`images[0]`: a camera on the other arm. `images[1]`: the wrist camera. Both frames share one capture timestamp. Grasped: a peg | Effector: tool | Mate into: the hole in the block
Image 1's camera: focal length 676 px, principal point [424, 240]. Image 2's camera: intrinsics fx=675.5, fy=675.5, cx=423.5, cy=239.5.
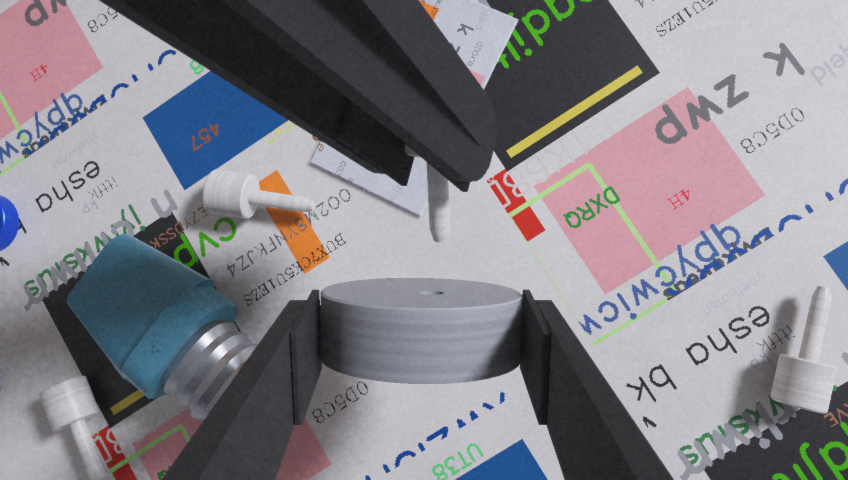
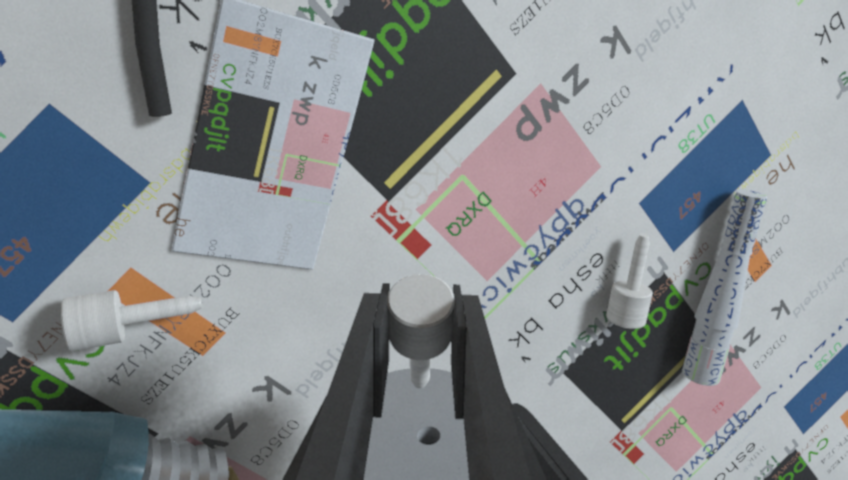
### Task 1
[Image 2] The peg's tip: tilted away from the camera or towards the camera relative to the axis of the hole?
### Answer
Away

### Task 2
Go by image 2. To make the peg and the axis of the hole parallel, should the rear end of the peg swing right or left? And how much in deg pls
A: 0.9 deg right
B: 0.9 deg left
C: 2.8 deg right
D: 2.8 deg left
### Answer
D

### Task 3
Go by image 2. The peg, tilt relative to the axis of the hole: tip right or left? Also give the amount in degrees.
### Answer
2.8 deg left

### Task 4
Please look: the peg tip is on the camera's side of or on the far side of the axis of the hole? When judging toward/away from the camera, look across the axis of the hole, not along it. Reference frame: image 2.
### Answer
Far side

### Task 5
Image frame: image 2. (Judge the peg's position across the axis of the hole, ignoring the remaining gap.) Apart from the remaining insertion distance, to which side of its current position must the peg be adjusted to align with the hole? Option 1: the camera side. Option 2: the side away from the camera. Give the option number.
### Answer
1

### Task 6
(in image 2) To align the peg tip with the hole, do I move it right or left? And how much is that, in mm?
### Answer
1.4 mm right

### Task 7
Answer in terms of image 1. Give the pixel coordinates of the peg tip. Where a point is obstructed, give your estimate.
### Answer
[440, 240]

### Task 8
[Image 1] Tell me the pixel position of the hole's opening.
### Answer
[431, 292]

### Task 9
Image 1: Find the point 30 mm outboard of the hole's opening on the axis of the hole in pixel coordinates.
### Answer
[433, 166]

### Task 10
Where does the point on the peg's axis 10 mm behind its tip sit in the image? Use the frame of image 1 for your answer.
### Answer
[438, 201]

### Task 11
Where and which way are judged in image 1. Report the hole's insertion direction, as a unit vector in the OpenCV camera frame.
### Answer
[-0.02, 1.00, 0.07]

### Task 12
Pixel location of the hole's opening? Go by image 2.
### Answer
[428, 435]

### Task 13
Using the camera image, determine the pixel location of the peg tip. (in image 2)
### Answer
[419, 383]

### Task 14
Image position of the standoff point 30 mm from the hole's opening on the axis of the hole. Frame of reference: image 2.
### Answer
[422, 351]

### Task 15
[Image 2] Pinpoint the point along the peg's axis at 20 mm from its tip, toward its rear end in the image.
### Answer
[420, 339]

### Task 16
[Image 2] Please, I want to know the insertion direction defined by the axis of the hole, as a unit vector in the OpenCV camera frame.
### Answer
[0.05, 0.83, 0.55]

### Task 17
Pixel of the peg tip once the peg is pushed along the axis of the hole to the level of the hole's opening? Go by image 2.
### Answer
[422, 414]

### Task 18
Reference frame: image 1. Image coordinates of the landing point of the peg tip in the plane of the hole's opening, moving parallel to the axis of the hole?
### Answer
[439, 288]

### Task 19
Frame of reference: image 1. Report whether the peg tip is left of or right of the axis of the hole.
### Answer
Right

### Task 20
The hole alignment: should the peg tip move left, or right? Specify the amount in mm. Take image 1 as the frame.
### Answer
1.9 mm left
